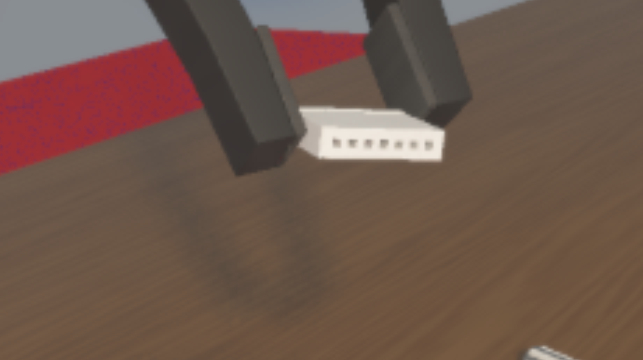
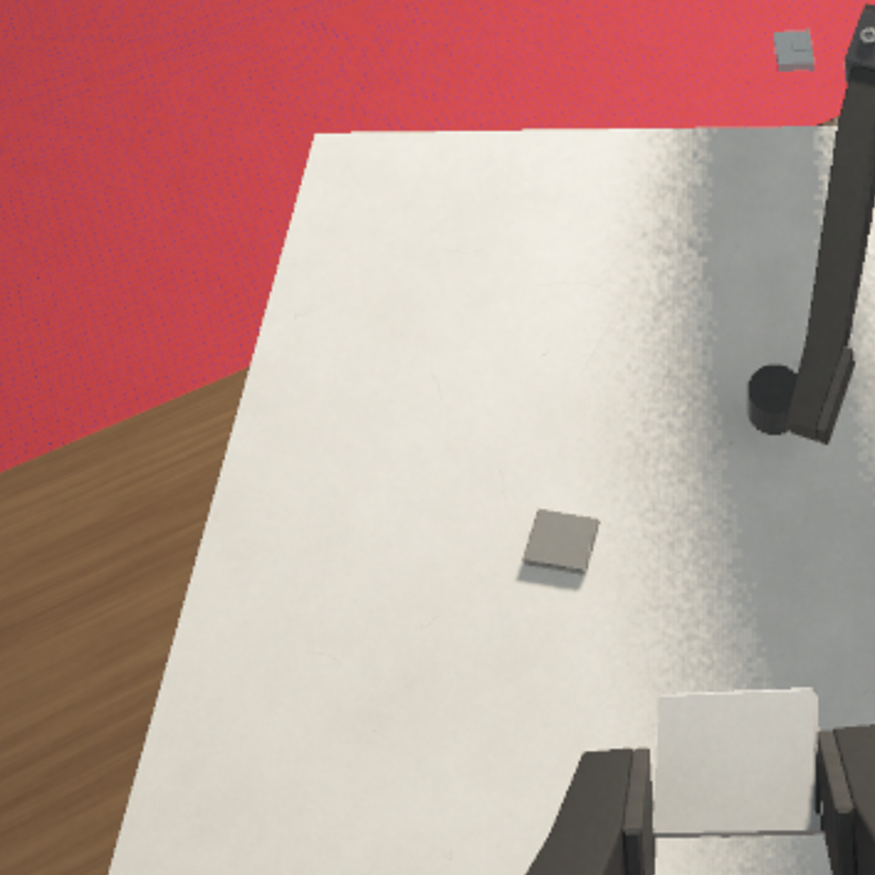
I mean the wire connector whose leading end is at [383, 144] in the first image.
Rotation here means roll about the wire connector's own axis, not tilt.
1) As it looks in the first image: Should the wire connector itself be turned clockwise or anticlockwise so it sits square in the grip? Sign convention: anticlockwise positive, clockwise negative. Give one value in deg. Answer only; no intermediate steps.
+12

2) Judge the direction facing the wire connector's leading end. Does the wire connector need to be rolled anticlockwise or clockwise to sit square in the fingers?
Anticlockwise

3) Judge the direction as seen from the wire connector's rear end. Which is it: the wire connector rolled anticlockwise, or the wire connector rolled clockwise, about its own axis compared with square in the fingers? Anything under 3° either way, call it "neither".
Anticlockwise
